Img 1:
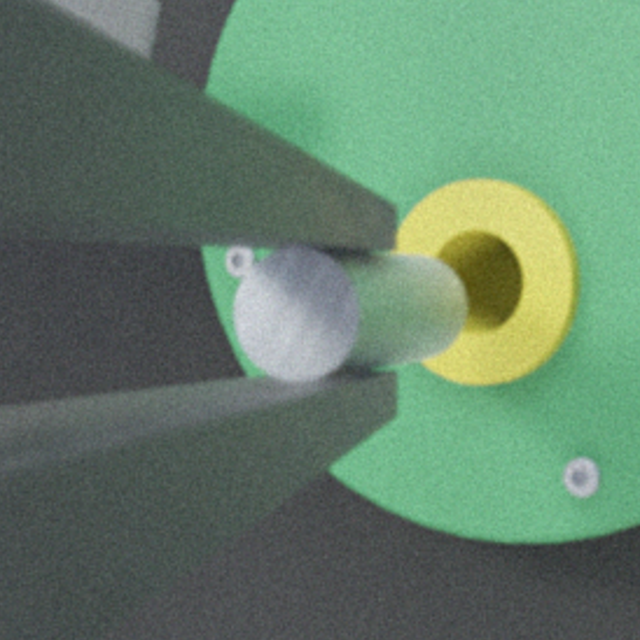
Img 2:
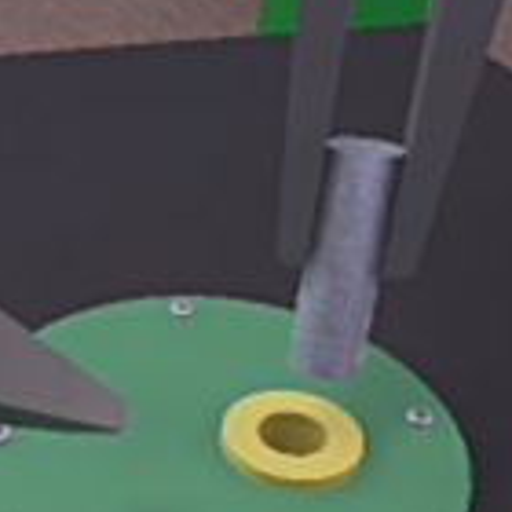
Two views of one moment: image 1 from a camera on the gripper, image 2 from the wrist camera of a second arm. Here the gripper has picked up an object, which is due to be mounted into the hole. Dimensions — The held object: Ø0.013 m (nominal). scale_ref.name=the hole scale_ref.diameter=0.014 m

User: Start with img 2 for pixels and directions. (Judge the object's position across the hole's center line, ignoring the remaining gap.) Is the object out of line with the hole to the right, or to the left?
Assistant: right
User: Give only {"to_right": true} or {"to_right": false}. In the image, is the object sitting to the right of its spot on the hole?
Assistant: {"to_right": true}
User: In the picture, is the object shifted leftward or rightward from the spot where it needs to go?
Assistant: It's shifted rightward.
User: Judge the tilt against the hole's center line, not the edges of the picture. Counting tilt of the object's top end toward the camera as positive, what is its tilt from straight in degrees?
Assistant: -11°
